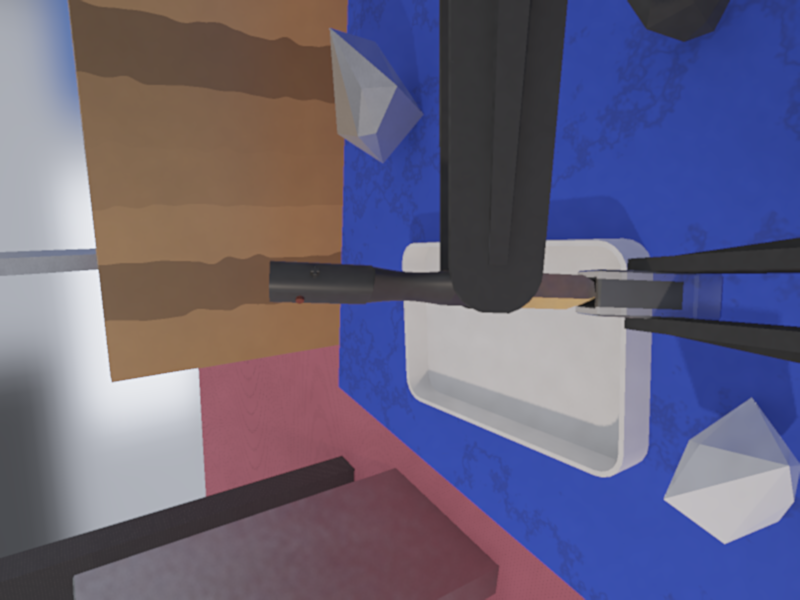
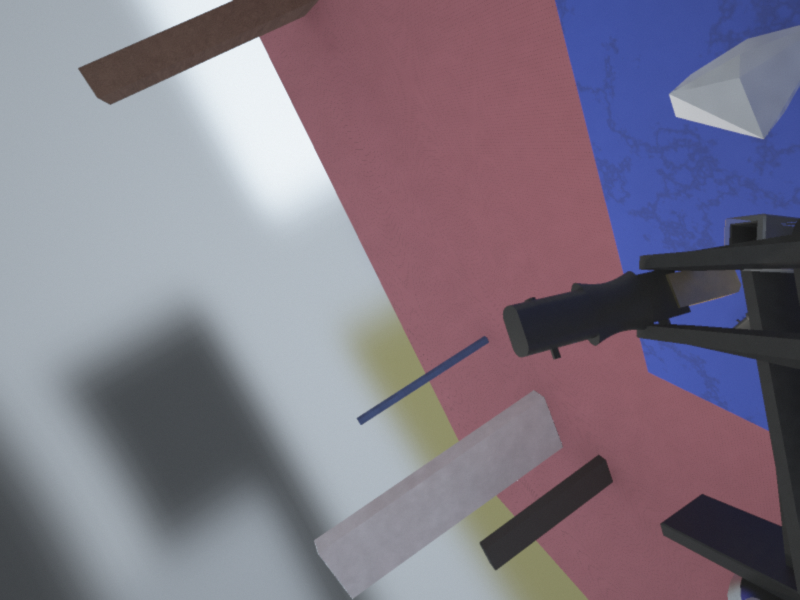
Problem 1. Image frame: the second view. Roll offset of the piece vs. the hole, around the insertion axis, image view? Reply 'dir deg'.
ccw 18
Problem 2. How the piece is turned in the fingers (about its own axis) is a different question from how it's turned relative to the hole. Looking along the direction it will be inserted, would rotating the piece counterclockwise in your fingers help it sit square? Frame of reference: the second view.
No
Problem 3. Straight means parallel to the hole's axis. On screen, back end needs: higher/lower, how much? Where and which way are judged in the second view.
Higher, 12°
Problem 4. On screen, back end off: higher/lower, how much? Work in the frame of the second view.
Lower, 12°
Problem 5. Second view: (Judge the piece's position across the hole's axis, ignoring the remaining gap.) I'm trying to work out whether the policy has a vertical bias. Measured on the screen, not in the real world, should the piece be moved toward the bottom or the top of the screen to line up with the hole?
Top
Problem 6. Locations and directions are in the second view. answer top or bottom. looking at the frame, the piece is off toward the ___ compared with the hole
bottom
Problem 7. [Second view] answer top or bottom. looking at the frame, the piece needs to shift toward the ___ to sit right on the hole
top
